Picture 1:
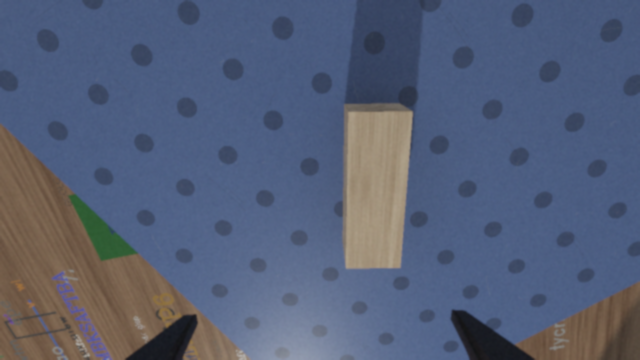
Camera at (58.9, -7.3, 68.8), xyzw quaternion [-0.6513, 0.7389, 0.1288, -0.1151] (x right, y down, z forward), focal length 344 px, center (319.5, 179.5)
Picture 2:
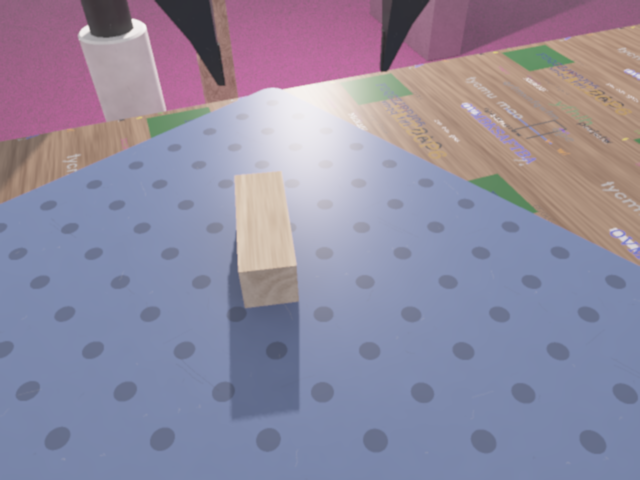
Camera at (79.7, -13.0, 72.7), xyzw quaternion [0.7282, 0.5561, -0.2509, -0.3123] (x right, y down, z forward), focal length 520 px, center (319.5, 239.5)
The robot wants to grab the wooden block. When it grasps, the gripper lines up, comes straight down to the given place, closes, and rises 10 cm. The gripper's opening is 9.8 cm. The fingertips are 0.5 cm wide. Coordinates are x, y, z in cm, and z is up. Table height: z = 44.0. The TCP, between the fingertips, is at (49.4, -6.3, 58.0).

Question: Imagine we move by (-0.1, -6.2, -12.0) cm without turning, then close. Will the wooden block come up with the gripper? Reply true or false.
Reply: true

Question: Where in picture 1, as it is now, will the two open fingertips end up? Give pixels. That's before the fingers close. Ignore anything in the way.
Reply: (339, 189) and (478, 186)

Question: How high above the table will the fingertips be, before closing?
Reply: 2.0 cm
